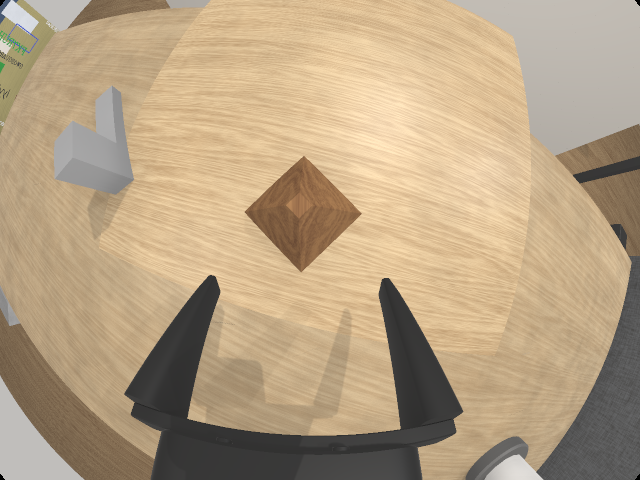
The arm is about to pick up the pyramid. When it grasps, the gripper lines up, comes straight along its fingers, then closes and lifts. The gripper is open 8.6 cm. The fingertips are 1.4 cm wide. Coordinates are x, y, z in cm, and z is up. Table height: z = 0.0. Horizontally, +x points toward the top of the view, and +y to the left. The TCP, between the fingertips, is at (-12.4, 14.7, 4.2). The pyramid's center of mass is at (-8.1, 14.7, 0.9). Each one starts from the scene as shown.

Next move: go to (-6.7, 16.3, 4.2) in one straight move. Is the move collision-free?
Yes

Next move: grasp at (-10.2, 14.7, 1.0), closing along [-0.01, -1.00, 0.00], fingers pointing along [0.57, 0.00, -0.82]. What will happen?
It slips out of the fingers as they lift.
